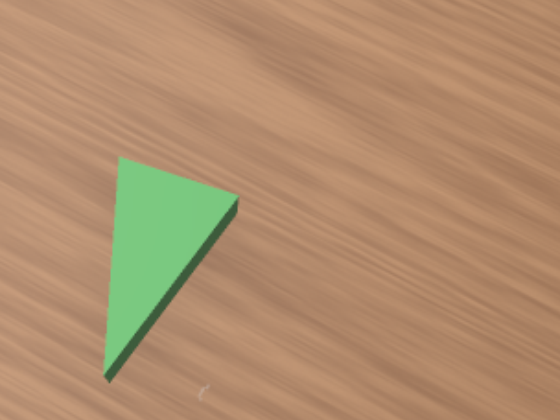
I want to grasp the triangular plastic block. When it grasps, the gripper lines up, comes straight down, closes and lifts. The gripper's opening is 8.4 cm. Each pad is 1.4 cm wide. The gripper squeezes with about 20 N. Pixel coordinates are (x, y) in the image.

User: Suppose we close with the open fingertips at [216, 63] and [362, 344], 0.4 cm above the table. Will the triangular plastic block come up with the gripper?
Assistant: No
